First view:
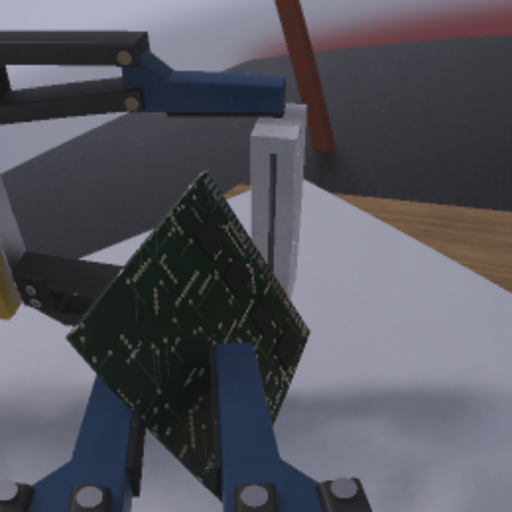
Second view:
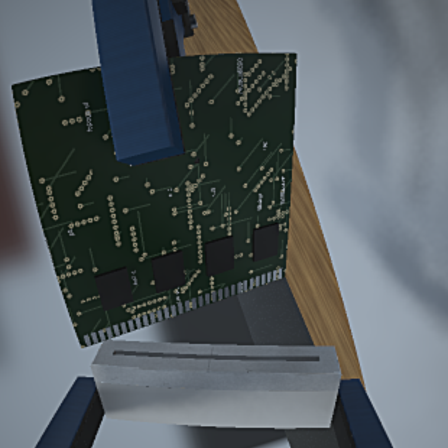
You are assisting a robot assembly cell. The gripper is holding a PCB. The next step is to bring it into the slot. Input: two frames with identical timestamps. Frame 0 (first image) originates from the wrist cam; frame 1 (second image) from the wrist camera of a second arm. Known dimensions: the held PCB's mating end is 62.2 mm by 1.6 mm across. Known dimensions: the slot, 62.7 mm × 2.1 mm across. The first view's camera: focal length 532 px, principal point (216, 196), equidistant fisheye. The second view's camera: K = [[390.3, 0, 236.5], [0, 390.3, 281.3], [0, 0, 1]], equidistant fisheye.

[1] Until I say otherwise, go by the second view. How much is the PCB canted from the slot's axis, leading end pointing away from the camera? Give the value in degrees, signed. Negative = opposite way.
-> 8

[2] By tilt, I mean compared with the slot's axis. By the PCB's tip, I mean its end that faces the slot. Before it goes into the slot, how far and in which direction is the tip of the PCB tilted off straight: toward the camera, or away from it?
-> 8° away from the camera

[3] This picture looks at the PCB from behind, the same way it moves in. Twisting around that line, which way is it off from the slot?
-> Counterclockwise.

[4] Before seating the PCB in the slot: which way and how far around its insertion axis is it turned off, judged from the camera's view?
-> counterclockwise 32°

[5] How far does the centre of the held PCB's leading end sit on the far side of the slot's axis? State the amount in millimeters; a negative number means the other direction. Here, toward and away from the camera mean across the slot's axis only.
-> 0.8

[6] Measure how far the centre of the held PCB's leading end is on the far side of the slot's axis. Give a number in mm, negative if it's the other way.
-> 0.8

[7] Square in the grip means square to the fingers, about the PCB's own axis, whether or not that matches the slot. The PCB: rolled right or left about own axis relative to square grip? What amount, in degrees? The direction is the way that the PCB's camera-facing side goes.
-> 34° right
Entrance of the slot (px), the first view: (271, 238)
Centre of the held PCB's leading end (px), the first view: (260, 257)
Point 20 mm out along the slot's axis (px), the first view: (258, 280)
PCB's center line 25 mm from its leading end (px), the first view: (228, 316)
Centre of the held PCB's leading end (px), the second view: (189, 309)
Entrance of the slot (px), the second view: (214, 357)
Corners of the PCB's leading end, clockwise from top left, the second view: (84, 344), (279, 275), (282, 278), (85, 347)
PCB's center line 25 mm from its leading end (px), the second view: (181, 228)
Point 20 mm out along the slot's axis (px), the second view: (211, 299)
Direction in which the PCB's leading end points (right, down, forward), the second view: [0.01, 0.81, 0.59]
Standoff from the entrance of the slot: 16.7 mm
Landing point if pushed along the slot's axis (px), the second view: (193, 356)
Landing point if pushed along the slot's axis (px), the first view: (271, 223)
